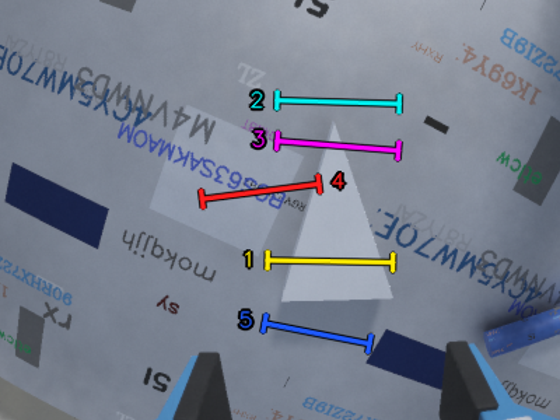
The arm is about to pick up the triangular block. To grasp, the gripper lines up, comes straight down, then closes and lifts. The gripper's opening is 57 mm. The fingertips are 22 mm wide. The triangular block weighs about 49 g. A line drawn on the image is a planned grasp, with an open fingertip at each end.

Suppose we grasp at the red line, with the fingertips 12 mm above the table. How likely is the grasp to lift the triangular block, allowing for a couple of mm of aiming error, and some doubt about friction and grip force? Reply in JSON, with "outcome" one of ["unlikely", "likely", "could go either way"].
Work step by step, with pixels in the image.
Open fingertips: [202, 199] and [319, 184]
Way in: a finger hits the triangular block at [323, 214].
Answer: {"outcome": "unlikely"}
